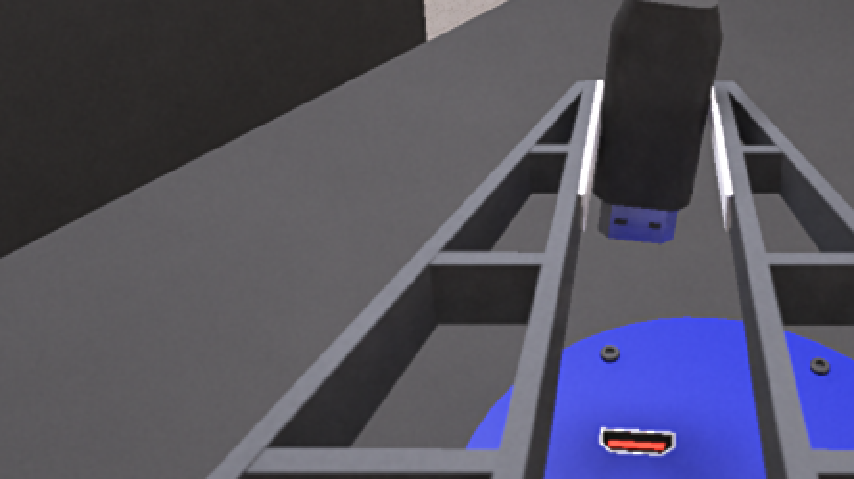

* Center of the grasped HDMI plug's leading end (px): (635, 234)
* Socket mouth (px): (637, 442)
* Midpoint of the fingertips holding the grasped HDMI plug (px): (655, 96)
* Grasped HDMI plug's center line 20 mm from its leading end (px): (649, 144)
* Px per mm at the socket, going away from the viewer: 4.1
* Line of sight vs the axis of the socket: 41°
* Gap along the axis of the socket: 47.2 mm
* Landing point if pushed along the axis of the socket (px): (625, 420)
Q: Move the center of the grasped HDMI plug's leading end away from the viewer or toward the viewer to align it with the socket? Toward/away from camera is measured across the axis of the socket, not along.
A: Toward
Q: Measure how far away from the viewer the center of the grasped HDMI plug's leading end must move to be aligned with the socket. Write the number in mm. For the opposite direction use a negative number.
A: -5.3
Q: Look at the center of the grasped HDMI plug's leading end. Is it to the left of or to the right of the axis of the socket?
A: Left
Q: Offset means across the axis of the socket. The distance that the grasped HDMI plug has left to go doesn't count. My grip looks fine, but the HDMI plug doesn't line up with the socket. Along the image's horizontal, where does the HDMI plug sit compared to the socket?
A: To the left of it.
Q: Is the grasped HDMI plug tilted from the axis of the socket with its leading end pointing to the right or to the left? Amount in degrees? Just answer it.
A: Left, 5°
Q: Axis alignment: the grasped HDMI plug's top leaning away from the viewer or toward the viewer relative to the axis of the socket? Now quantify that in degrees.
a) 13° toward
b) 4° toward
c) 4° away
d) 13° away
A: b
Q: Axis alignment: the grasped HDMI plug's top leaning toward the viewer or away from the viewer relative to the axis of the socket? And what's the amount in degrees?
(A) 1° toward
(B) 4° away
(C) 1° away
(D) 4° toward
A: D
